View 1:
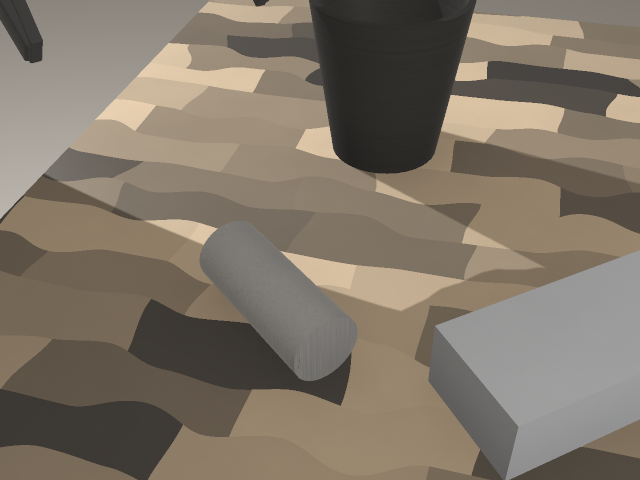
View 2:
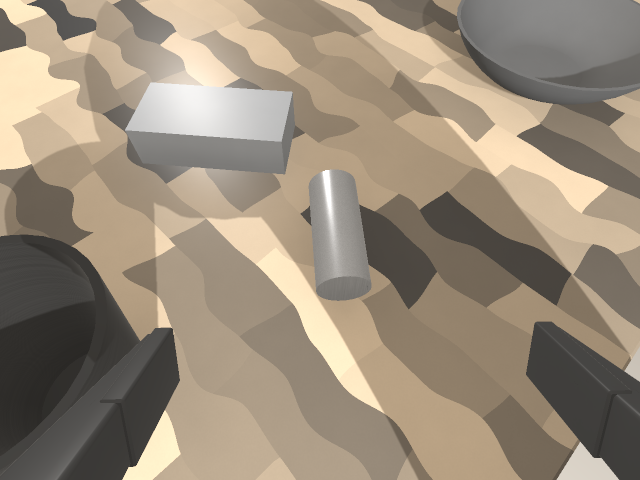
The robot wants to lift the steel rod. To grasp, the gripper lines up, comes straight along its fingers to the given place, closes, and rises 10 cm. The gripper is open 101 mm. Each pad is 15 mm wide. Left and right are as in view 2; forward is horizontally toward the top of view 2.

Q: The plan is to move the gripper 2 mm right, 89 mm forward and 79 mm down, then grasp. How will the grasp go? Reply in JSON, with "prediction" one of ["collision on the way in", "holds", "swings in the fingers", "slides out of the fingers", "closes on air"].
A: {"prediction": "holds"}
